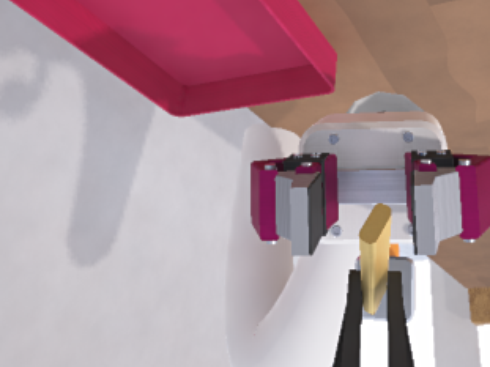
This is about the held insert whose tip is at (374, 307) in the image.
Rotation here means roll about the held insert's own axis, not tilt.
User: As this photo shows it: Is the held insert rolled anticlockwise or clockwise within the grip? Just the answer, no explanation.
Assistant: Clockwise

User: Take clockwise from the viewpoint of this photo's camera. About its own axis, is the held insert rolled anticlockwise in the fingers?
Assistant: No

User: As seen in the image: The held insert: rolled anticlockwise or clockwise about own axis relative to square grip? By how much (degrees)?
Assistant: Clockwise, 28°

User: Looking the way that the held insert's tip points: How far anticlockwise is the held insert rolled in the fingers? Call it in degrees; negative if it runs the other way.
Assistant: -28
